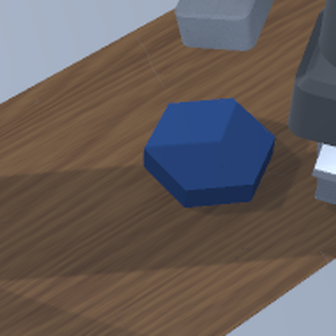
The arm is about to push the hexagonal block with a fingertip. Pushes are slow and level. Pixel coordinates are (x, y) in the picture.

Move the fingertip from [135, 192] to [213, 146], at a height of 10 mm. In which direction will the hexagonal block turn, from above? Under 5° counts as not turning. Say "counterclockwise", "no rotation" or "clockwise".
no rotation
